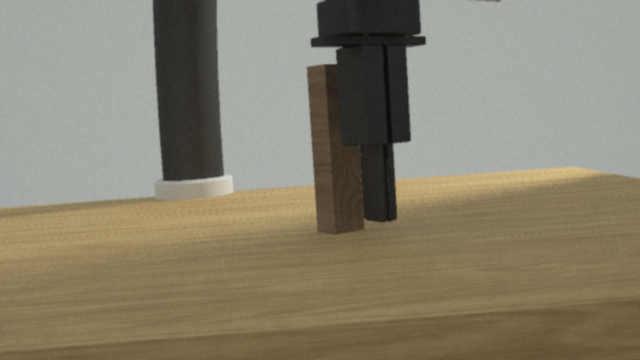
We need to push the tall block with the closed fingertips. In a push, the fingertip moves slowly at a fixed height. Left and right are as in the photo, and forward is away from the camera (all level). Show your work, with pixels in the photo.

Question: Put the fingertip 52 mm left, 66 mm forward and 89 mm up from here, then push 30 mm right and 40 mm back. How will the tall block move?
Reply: Center of mass: (335, 148)
Path: (298, 95) to (338, 91)
The push is 99 mm up, and the edge of the base is 11 mm past the center of mass.
Tipping takes table friction over about 0.1, and most tables have more.
Answer: It starts to tip over.
